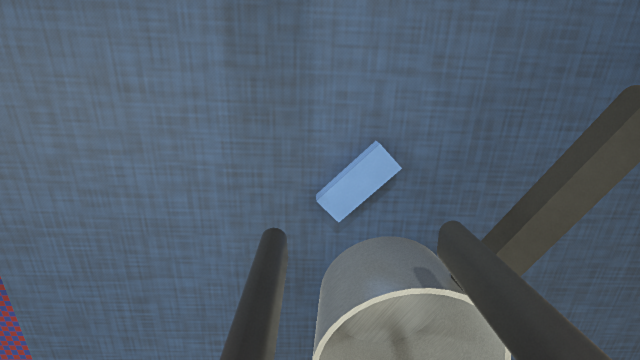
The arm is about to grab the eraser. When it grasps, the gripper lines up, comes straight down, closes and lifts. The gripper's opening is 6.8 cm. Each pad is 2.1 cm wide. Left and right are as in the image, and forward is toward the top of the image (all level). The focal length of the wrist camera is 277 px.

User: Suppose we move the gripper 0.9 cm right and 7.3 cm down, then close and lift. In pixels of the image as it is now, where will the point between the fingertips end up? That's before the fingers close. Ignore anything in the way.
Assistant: (357, 188)

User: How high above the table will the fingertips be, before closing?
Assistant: 0.7 cm

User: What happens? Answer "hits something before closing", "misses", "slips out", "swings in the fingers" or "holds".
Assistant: holds

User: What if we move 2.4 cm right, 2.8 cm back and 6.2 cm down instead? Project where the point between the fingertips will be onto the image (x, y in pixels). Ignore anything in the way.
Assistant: (380, 231)

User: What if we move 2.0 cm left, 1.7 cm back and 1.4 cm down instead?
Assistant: (319, 259)
